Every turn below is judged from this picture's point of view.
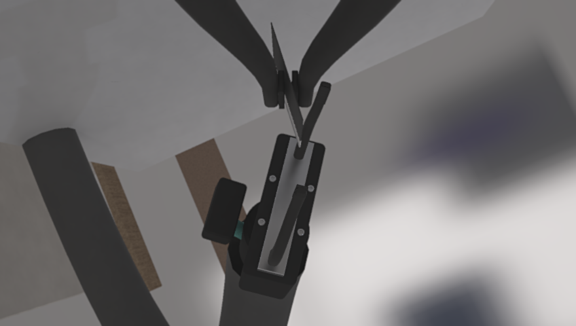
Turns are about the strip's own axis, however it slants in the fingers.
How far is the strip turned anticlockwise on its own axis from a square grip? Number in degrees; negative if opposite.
17
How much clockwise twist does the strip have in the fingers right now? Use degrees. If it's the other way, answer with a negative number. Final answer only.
-17
